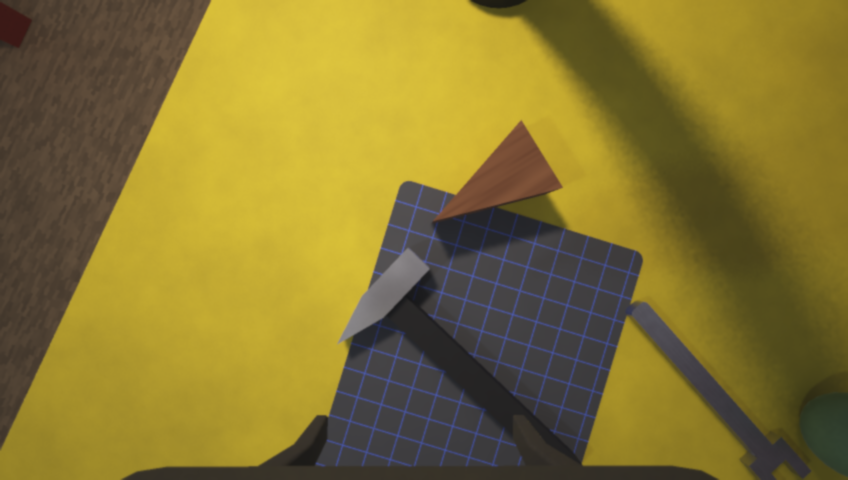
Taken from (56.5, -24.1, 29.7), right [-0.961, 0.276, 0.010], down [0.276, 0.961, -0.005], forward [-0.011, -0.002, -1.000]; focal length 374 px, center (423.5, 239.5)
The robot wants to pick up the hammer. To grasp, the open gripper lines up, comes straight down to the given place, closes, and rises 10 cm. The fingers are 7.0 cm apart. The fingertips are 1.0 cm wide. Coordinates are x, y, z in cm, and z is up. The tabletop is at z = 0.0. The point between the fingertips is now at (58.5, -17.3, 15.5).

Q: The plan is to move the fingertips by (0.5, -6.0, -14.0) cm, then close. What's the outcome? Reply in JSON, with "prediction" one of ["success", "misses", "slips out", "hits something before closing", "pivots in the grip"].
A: {"prediction": "slips out"}

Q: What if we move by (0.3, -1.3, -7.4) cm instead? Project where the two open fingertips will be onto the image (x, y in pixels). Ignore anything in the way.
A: (348, 343) and (470, 343)

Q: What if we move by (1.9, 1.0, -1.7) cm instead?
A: (299, 444) and (465, 444)
